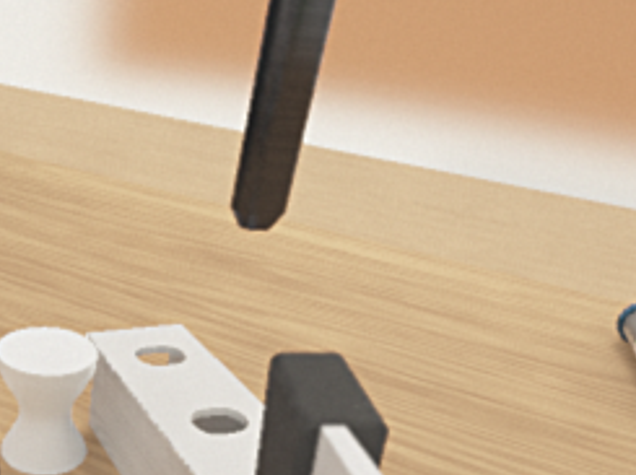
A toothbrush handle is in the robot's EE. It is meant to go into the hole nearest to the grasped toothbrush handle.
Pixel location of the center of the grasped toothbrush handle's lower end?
[254, 226]
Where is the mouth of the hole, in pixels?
[219, 420]
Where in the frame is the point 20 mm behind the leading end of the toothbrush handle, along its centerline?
[274, 132]
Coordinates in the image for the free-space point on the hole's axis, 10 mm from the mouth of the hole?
[226, 390]
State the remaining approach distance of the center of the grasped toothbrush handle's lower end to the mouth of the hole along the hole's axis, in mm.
54 mm
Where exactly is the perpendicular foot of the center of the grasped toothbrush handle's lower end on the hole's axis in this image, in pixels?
[262, 225]
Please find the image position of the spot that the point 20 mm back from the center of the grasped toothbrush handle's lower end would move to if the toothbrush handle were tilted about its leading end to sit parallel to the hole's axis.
[274, 132]
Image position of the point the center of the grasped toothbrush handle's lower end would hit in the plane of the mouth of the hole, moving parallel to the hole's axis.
[212, 422]
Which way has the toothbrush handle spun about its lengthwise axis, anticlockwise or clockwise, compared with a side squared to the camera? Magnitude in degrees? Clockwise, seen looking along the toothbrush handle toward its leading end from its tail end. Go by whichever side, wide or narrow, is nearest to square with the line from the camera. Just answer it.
36° anticlockwise
